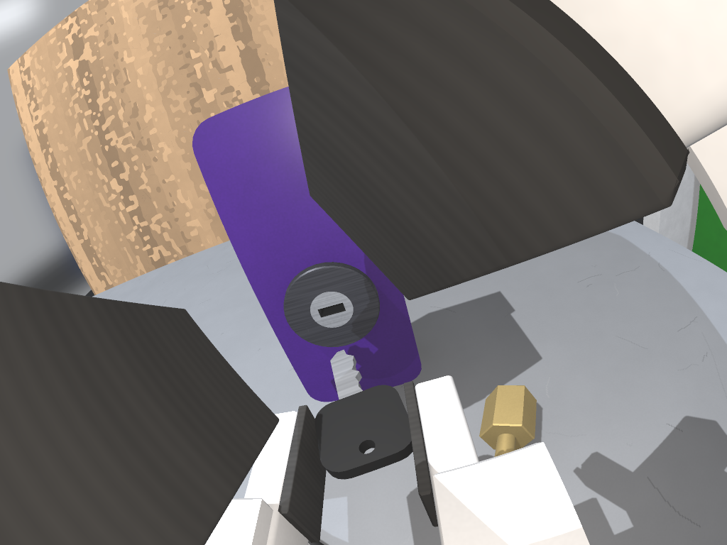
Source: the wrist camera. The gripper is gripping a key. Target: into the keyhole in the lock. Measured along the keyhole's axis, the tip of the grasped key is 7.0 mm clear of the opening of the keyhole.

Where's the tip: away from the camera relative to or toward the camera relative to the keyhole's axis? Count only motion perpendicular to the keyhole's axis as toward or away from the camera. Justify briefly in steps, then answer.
Tip at (341, 353), keyhole at (331, 310)
Gap along the axis ≈ 7.0 mm
Pushed straight in, it lands at (341, 340)
Its miss has a component of 30.6 px away from the camera
Scale that way ≈ 2.43 px/mm
Offset = 30.6 / 2.43 = 12.6 mm
Answer: away
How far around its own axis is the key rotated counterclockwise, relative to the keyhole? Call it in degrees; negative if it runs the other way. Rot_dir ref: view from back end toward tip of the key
2
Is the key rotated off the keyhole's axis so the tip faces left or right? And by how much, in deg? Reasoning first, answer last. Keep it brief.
Tip at (341, 353)
30 mm back along its center line: (360, 419)
If it were straight, that would be at (344, 426)
The difference has a component of 15.4 px right
At about 3.86 px/mm, that's 15.4 / 3.86 = 4.0 mm
Its back end leans asin(4.0 / 30) = 8° that way, so its tip points left
Answer: 8° left
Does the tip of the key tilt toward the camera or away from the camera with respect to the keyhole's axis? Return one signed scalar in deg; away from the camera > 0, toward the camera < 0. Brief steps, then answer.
Tip at (341, 353)
30 mm back along its center line: (360, 419)
If it were straight, that would be at (344, 426)
The difference has a component of 5.2 px toward the camera
At about 2.32 px/mm, that's 5.2 / 2.32 = 2.2 mm
Its back end leans asin(2.2 / 30) = 4° that way, so its tip points away from the camera
Answer: 4
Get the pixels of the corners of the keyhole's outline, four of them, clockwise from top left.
(317, 309), (342, 302), (345, 310), (320, 317)
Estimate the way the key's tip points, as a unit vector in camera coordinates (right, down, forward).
[-0.21, -0.38, 0.90]
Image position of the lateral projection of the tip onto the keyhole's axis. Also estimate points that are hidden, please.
(331, 322)
